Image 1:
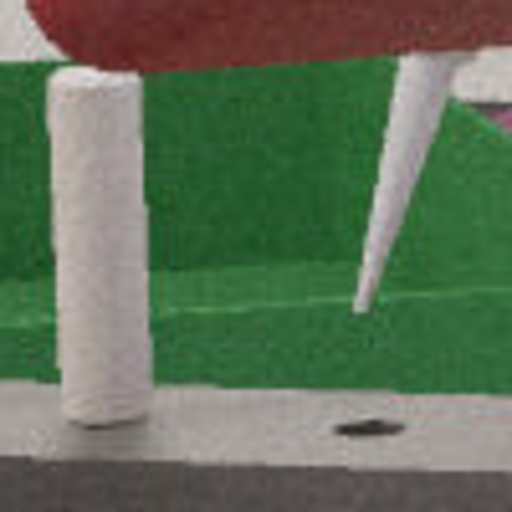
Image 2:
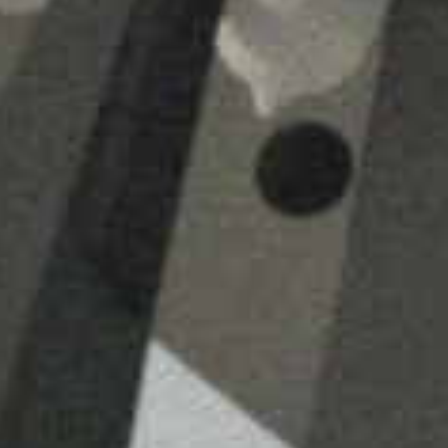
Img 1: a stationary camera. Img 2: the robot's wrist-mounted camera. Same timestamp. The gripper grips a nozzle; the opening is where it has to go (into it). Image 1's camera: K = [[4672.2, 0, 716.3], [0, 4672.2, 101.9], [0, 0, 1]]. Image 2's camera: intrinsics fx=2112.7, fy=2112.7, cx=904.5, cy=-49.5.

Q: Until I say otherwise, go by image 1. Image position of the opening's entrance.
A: (369, 429)
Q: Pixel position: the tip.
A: (359, 311)
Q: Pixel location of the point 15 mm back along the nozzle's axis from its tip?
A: (396, 180)
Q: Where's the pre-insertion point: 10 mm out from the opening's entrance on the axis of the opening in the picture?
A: (366, 339)
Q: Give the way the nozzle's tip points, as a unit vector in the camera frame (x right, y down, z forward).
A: [-0.27, 0.96, 0.04]
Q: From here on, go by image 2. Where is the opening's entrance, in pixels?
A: (304, 168)
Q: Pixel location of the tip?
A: (266, 109)
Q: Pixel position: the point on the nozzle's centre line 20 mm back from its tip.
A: (283, 53)
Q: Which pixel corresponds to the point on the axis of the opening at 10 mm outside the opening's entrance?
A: (272, 143)
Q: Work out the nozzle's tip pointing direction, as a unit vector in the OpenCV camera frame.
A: [-0.33, 0.26, 0.91]
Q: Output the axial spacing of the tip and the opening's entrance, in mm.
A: 12.7
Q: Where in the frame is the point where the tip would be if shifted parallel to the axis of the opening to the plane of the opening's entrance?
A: (306, 143)
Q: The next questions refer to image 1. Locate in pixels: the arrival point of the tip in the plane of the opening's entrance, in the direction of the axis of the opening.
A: (363, 425)
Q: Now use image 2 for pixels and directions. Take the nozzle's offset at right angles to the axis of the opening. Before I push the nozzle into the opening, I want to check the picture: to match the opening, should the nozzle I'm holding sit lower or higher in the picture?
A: lower
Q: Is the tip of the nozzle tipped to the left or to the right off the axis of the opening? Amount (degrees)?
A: 18 degrees left
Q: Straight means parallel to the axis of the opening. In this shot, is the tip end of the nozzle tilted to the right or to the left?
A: It's tilted to the left.
